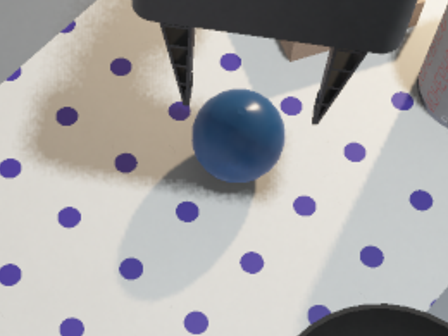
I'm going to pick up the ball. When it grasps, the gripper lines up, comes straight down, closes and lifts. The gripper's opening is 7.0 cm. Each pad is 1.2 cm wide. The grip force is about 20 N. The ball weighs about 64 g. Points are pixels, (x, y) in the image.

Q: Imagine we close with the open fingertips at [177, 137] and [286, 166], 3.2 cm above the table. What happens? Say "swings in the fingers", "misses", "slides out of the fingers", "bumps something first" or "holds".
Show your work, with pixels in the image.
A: Way in: clear.
The fingers overlap it by 2.6 cm from their tips.
Width at the pads: 5.5 cm
Once gripped, the pads press on it about 20° from head-on.
Weight: about 64 g
Center of mass: [238, 136], 1.4 cm horizontally from the middle of where it's gripped
The pads can hold that.
Answer: holds
